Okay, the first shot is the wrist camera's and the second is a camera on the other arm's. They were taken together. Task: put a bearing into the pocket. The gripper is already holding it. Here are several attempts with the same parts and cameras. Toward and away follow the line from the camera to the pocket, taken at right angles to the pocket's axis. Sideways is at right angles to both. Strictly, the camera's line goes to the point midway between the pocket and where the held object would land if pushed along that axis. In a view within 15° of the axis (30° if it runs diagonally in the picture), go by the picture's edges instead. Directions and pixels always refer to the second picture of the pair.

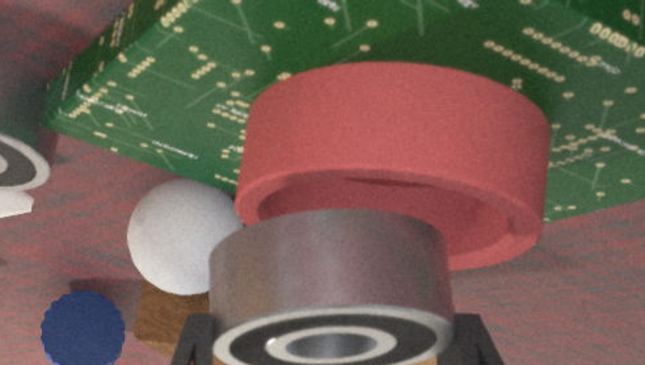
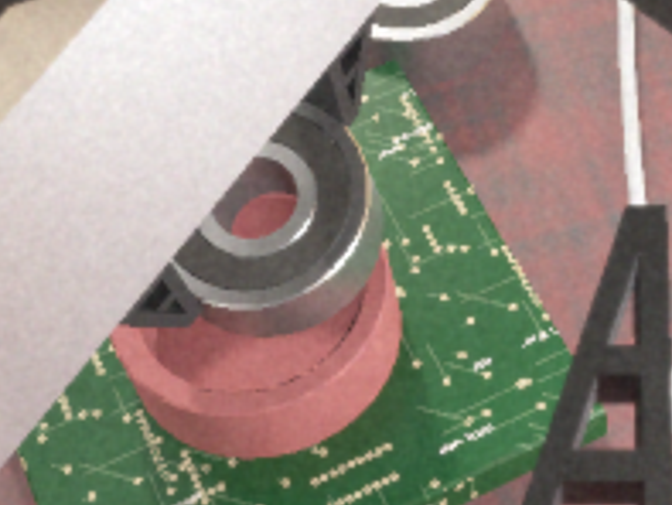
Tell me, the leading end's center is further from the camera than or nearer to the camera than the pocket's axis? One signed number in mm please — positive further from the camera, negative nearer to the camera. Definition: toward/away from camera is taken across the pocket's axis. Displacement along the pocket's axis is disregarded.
3.2
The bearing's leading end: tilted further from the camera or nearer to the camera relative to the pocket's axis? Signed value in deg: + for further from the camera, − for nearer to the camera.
10
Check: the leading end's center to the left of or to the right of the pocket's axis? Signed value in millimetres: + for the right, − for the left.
5.4
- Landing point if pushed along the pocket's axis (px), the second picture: (280, 253)

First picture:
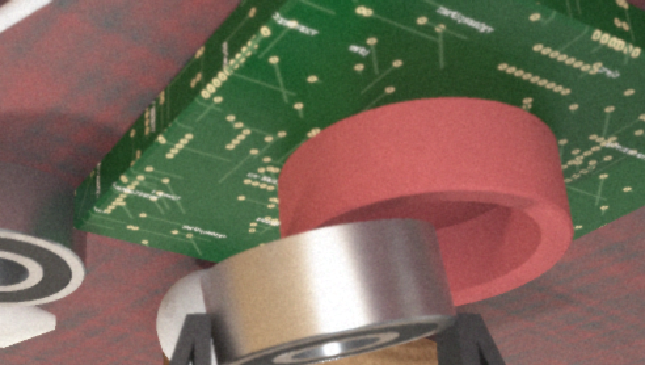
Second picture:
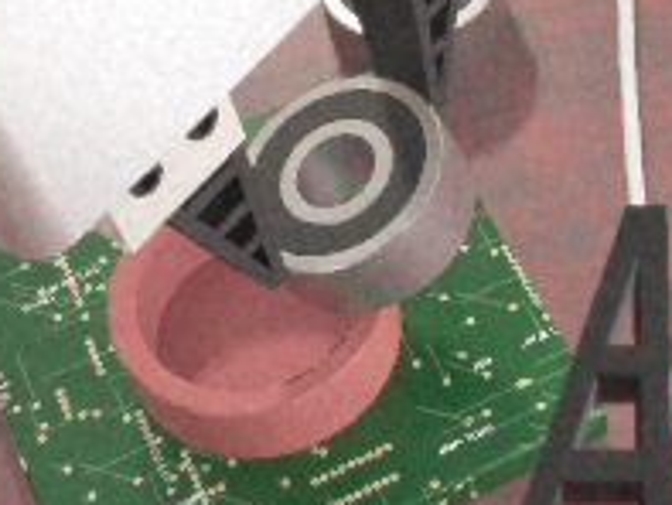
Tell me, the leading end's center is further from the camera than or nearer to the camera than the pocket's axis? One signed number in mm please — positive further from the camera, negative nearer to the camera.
2.1
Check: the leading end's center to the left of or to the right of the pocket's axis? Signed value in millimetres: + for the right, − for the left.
17.6
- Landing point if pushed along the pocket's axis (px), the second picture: (376, 232)

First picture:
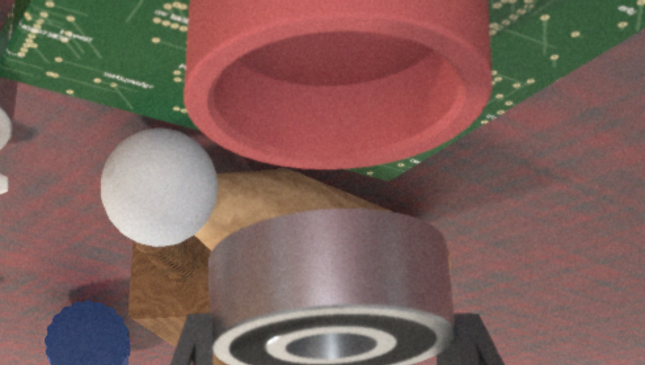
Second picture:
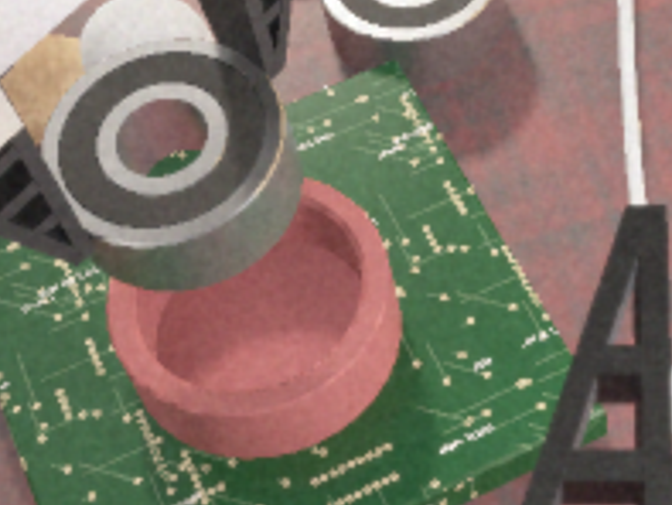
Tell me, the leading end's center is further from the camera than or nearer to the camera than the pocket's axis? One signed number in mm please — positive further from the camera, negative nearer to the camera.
4.7
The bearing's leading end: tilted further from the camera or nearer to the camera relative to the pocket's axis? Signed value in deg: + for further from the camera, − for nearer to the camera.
3
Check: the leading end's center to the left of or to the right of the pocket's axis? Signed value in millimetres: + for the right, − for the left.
-2.4
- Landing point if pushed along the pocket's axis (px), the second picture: (218, 265)

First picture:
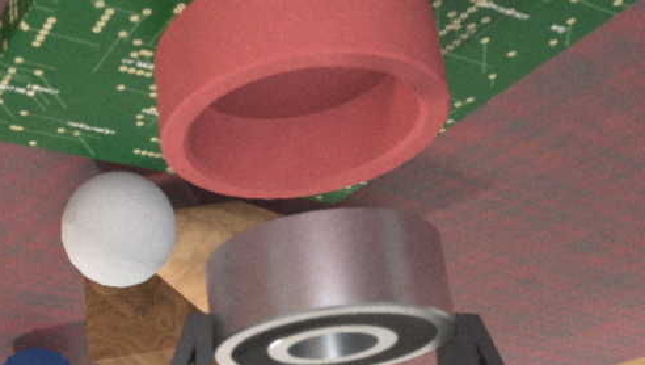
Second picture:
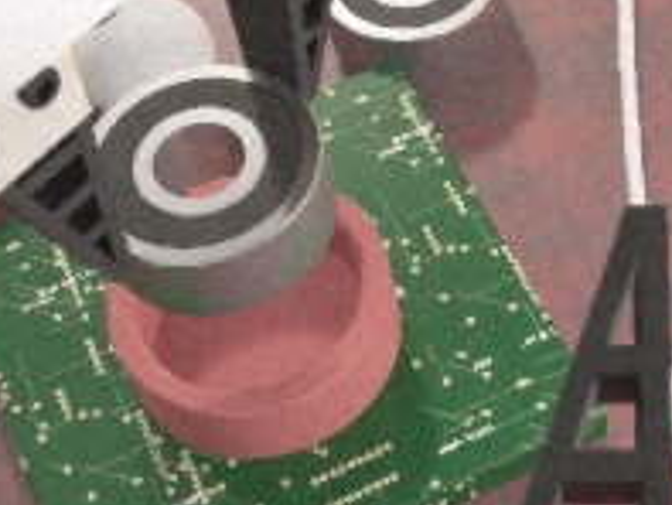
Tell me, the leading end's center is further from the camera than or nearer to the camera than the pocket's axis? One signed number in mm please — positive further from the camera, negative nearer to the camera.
-0.1
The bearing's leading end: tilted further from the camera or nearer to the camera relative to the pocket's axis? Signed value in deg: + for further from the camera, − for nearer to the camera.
0
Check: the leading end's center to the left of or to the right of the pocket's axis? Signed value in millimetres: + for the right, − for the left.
0.1
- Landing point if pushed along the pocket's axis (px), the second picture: (248, 287)
